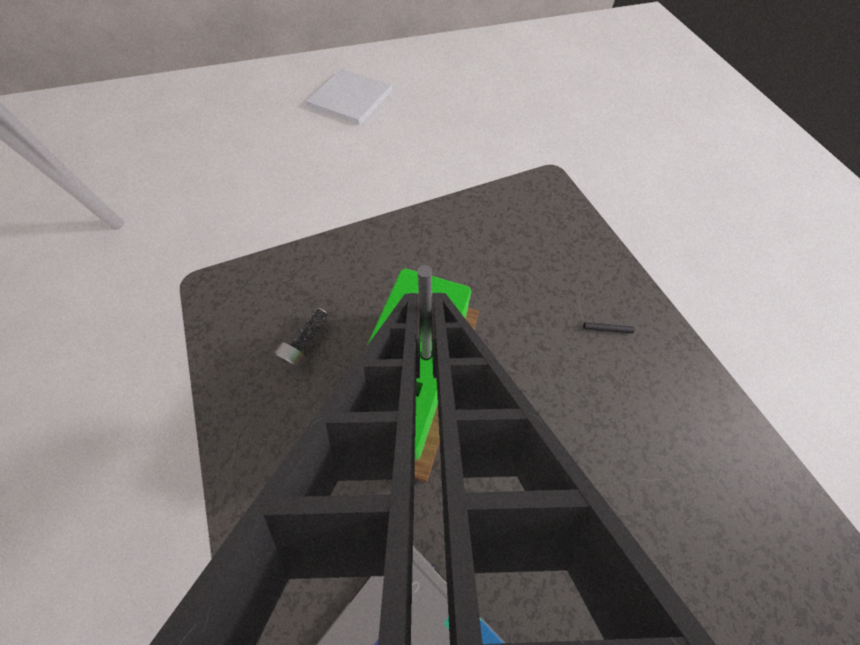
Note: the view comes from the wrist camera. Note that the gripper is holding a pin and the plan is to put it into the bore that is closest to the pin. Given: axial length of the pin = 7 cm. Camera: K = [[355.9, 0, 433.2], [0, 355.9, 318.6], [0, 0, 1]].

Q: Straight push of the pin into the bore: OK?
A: Yes. It's lined up and straight, so slide it straight in.

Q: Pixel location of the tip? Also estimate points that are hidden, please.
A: (426, 354)

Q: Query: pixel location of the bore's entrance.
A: (426, 354)

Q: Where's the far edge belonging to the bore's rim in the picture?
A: (426, 348)

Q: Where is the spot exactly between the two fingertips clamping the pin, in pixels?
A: (425, 310)

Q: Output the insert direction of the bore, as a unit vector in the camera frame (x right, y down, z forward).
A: [-0.01, 0.45, 0.89]

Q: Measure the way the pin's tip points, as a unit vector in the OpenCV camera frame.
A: [-0.01, 0.45, 0.90]

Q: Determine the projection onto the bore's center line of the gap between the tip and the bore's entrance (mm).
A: 0 mm

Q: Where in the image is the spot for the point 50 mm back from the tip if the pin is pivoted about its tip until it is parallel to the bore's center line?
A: (425, 302)

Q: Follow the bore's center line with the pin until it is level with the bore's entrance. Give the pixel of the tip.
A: (426, 354)

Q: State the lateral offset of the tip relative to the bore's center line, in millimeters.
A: 0 mm

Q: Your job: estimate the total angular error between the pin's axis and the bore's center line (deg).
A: 0 degrees
